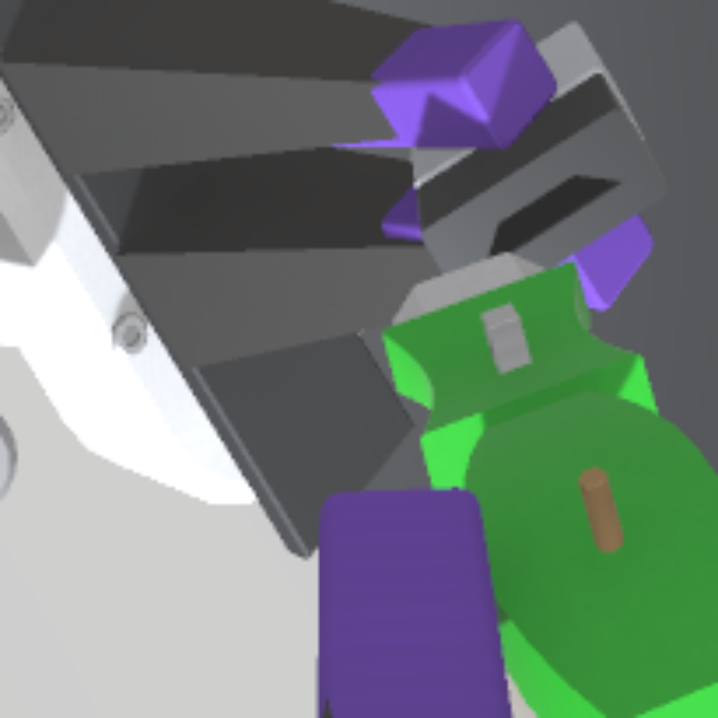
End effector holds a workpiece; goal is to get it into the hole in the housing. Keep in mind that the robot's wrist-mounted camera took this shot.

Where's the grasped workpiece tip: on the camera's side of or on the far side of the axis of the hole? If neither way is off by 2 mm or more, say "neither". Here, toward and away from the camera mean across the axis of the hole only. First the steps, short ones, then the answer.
Leading end at (464, 279), hole at (545, 212)
Gap along the axis ≈ 20.6 mm
Pushed straight in, it lands at (443, 159)
Its miss has a component of 77.0 px towards the camera
Scale that way ≈ 11.65 px/mm
Offset = 77.0 / 11.65 = 6.6 mm
So: Camera's side
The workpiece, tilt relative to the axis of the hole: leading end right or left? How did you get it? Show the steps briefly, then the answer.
Leading end at (464, 279)
30 mm back along its center line: (586, 518)
If it were straight, that would be at (514, 569)
The difference has a component of 82.1 px right
At about 18.87 px/mm, that's 82.1 / 18.87 = 4.4 mm
Its rear end leans asin(4.4 / 30) = 8° that way, so its leading end points left
So: Left
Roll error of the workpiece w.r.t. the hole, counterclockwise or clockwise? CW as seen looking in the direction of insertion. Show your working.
Across its leading end, its midline runs from (394, 304) to (531, 255)
Matched to the hole, that would run from (403, 324) to (523, 235)
So it's rolled about 17° clockwise
So: Clockwise
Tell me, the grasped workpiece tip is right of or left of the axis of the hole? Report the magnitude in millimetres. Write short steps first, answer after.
Leading end at (464, 279), hole at (545, 212)
Gap along the axis ≈ 20.6 mm
Pushed straight in, it lands at (443, 159)
Its miss has a component of 86.5 px left
Scale that way ≈ 11.51 px/mm
Offset = 86.5 / 11.51 = 7.5 mm
So: Left, 7.5 mm
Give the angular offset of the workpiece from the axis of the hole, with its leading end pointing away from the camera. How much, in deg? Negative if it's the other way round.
3
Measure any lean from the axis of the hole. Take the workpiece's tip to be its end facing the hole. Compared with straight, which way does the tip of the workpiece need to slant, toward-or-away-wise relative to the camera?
Toward the camera
